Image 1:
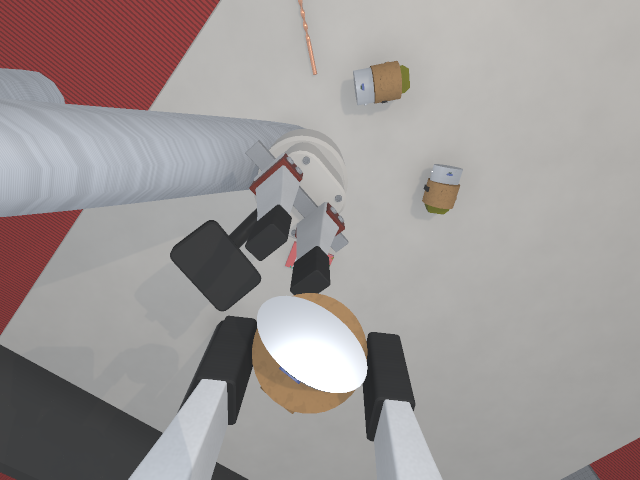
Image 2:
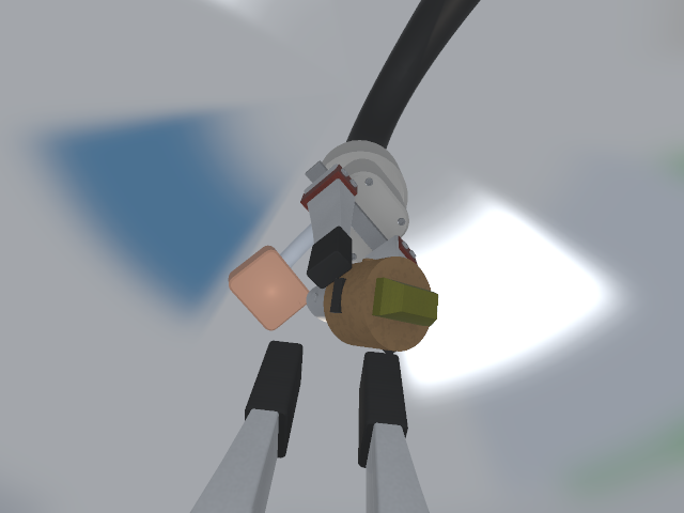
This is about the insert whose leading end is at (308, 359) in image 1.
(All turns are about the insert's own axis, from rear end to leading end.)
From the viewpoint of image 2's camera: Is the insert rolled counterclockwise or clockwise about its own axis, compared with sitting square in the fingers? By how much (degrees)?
29° counterclockwise
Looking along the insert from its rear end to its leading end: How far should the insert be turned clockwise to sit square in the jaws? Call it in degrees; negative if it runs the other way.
-29
